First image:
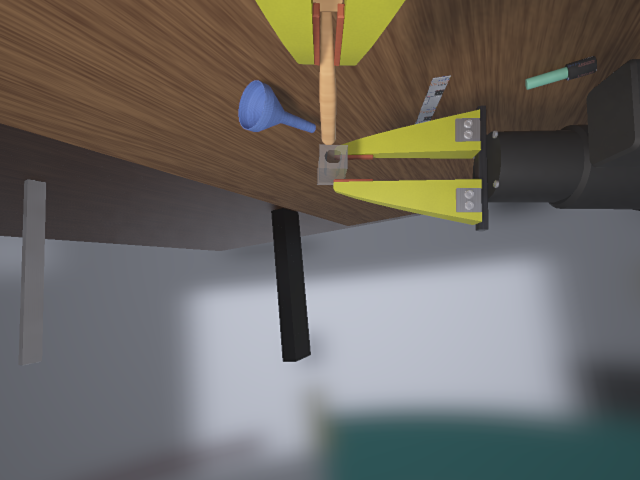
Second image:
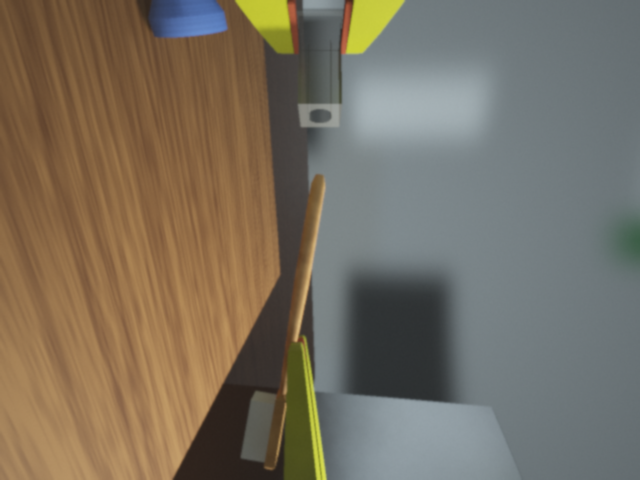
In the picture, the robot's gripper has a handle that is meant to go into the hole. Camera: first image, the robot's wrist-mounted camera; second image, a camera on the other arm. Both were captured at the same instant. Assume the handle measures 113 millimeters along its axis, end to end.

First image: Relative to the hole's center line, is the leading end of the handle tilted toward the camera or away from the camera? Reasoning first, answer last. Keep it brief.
Leading end at (328, 142)
50 mm back along its center line: (327, 83)
If it were straight, that would be at (331, 100)
The difference has a component of 16.9 px away from the camera
At about 2.07 px/mm, that's 16.9 / 2.07 = 8.2 mm
Its back end leans asin(8.2 / 50) = 9° that way, so its leading end points toward the camera
=> Toward
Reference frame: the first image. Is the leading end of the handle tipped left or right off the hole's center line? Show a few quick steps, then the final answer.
Leading end at (328, 142)
50 mm back along its center line: (327, 83)
If it were straight, that would be at (331, 100)
The difference has a component of 5.1 px left
At about 2.17 px/mm, that's 5.1 / 2.17 = 2.4 mm
Its back end leans asin(2.4 / 50) = 3° that way, so its leading end points right
=> Right
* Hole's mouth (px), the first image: (333, 156)
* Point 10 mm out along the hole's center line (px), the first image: (333, 151)
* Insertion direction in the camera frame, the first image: [0.00, 0.10, 1.00]
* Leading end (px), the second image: (319, 175)
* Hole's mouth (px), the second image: (320, 116)
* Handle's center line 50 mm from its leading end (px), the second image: (298, 298)
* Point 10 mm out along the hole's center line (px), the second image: (320, 140)
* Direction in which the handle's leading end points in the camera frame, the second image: [0.17, -0.98, 0.07]
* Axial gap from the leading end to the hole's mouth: 23.5 mm
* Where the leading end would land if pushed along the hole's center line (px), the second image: (319, 120)
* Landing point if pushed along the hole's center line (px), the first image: (327, 156)
